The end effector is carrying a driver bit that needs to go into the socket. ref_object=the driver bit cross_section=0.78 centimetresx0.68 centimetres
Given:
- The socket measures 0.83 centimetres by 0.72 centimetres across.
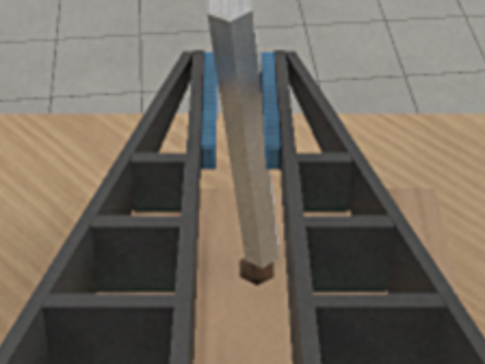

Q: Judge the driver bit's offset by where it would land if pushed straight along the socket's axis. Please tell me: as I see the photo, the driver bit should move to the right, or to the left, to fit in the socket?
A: To the left

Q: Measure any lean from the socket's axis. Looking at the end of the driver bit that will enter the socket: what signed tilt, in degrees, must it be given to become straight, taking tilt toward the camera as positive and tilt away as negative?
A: 7°

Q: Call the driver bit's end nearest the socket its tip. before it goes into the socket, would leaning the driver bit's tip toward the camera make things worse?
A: no

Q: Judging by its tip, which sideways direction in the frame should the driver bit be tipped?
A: Left

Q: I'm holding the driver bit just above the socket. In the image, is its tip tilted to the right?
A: Yes
